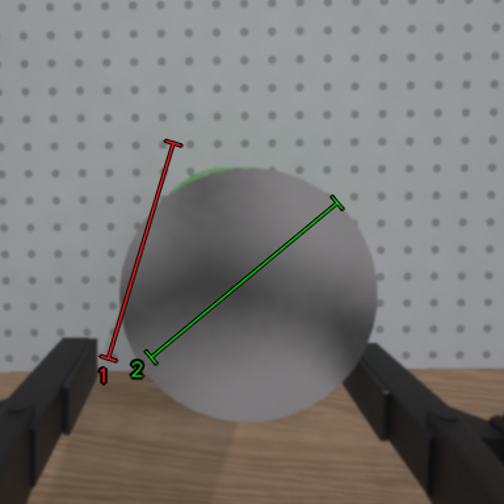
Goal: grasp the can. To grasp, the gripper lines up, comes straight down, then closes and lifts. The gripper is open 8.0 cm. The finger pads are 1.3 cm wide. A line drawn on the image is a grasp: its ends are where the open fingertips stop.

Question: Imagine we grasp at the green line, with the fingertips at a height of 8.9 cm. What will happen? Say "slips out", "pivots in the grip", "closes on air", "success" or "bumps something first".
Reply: success
